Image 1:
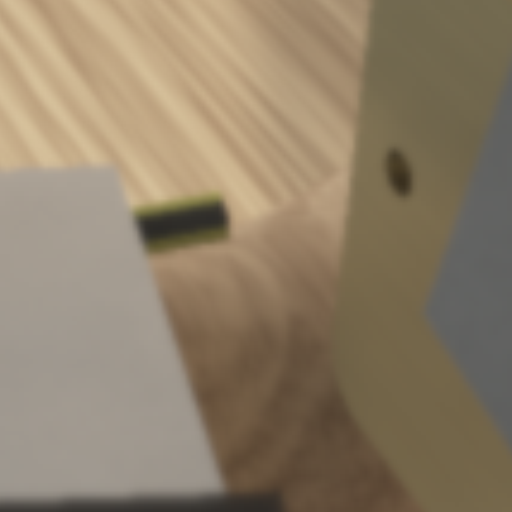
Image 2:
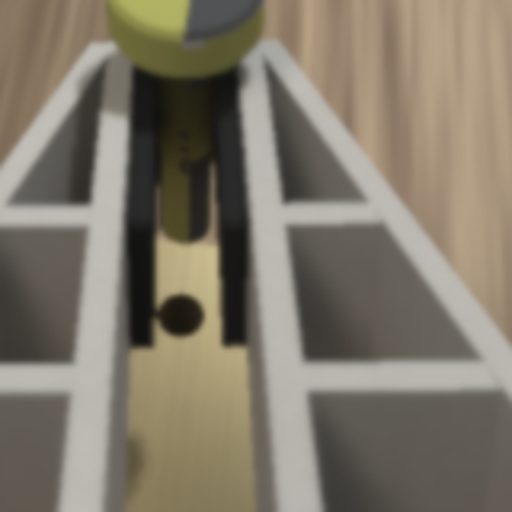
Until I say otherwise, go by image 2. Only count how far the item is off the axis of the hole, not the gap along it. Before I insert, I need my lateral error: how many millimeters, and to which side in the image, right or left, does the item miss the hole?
0.6 mm, right
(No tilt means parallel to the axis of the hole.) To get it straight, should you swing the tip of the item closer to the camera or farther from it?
farther
